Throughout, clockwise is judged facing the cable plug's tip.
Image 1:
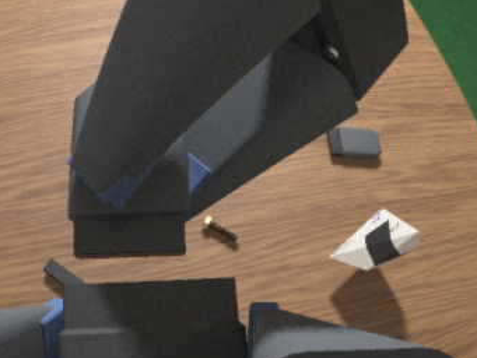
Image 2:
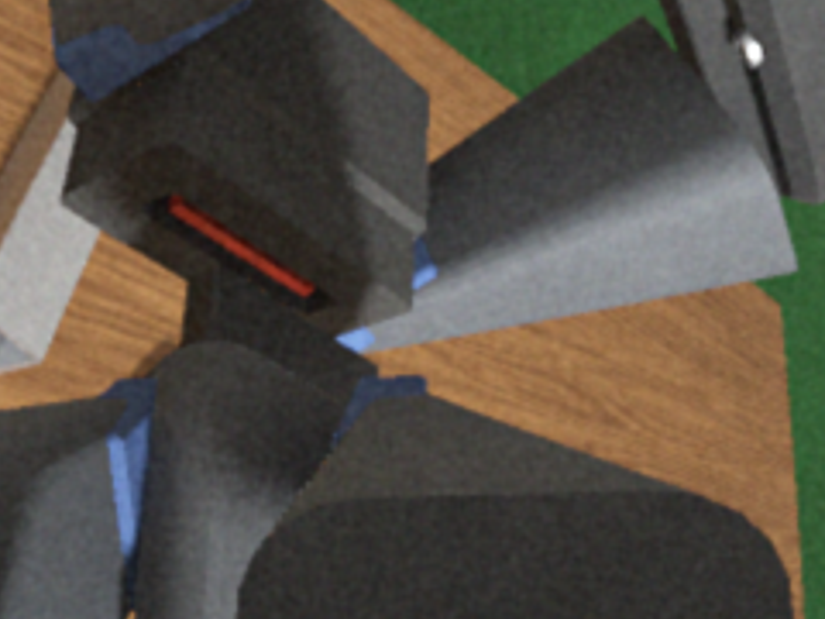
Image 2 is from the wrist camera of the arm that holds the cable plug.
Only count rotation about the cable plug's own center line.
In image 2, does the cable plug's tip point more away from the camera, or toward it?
away
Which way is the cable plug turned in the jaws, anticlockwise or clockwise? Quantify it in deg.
clockwise, 31°
